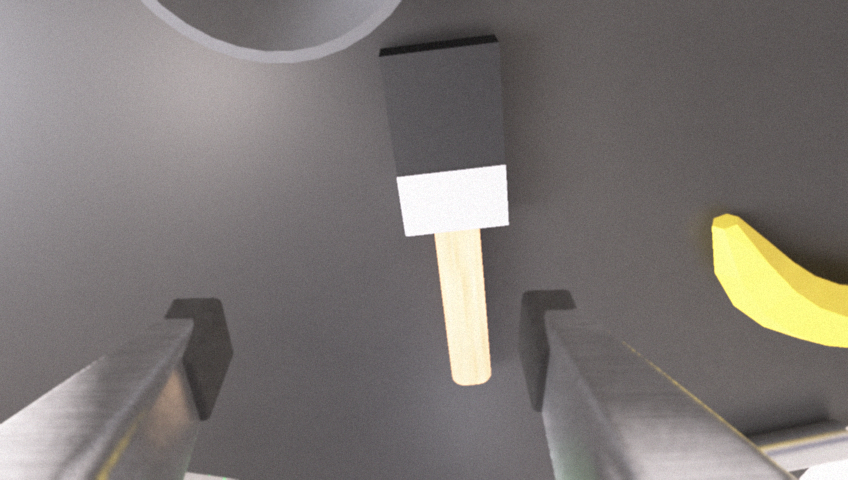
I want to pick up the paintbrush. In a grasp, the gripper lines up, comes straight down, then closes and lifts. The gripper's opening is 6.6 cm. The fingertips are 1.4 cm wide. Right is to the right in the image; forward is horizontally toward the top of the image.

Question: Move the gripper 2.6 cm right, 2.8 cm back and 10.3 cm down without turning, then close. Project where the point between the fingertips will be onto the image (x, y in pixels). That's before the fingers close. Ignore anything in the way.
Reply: [455, 211]

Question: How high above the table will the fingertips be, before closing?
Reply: 0.8 cm

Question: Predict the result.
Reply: It's held firmly, and lifts cleanly.

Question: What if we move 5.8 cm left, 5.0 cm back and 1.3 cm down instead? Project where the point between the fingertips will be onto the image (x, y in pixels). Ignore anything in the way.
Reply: [181, 432]

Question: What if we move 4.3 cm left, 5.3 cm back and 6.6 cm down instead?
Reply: [272, 322]

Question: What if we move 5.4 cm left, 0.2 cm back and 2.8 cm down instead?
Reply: [180, 265]

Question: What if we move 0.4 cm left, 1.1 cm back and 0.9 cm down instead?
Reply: [362, 334]
